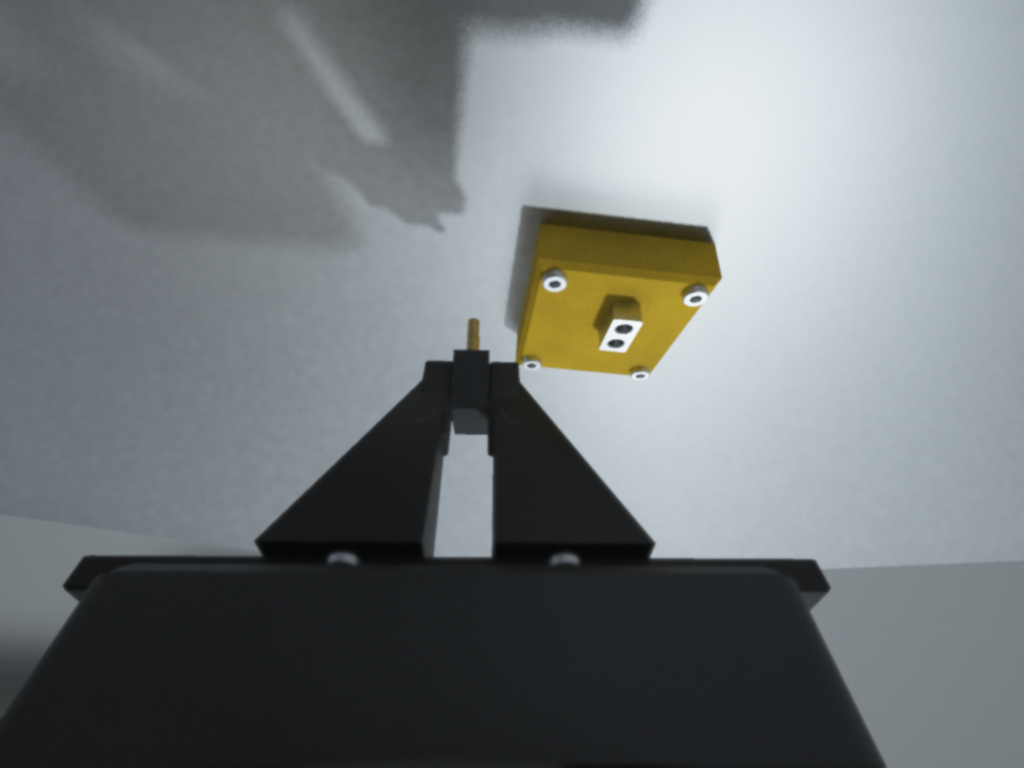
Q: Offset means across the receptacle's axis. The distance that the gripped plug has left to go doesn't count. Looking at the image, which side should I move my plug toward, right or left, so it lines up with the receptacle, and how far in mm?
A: Right, 42.2 mm
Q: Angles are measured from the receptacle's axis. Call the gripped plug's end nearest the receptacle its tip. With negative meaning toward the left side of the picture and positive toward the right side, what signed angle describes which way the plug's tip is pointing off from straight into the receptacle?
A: -3°
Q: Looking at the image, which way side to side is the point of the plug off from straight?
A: Left
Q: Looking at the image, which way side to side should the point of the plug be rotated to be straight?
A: Right
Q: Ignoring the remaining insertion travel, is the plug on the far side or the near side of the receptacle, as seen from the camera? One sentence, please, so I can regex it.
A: It is on the near side.
